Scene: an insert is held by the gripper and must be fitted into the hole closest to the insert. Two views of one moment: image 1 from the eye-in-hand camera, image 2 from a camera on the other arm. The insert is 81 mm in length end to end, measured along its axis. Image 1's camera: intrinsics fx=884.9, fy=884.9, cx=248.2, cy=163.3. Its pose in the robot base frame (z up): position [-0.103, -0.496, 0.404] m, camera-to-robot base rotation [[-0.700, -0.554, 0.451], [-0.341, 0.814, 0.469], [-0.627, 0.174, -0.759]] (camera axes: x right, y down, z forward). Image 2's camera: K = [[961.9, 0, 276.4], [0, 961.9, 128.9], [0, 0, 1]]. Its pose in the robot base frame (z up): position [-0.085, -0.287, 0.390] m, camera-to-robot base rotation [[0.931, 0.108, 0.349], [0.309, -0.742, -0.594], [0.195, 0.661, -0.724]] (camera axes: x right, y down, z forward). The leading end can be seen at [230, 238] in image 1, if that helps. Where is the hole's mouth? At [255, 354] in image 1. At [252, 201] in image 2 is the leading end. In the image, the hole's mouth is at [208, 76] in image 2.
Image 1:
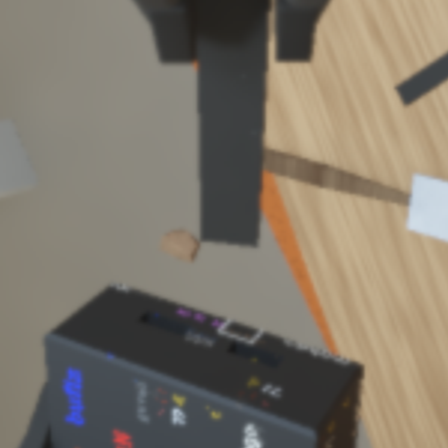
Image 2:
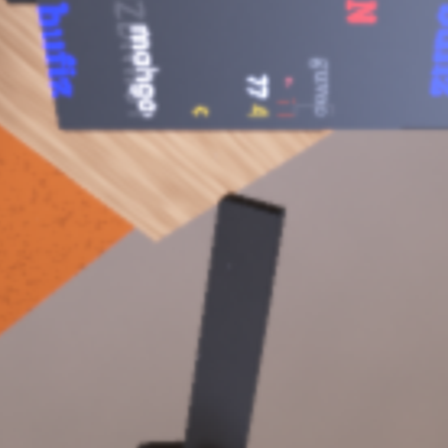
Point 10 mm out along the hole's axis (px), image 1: [256, 314]
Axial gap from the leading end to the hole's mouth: 26 mm
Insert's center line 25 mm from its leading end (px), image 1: [231, 148]
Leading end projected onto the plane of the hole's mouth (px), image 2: [248, 76]
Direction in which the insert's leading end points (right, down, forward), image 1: [-0.02, 0.71, 0.70]
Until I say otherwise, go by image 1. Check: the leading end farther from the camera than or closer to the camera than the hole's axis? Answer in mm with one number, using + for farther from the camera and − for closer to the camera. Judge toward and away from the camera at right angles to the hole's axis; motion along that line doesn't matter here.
3
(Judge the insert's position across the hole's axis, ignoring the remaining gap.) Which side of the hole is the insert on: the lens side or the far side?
the far side
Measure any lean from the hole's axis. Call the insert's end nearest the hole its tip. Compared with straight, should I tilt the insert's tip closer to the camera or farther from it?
Closer to the camera.
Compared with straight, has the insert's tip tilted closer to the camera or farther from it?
Farther from the camera.
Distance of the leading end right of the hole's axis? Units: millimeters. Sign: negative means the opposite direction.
-6
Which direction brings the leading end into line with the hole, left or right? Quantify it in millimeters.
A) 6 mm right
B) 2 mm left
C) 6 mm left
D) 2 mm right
A
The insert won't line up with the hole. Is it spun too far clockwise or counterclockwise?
It's spun 21° too far counterclockwise.
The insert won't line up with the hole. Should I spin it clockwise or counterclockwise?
Spin it 21° clockwise.
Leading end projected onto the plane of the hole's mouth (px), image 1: [227, 345]
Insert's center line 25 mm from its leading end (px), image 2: [233, 326]
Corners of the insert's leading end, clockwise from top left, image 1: [205, 229], [257, 234], [255, 247], [203, 241]
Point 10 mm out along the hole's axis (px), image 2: [211, 127]
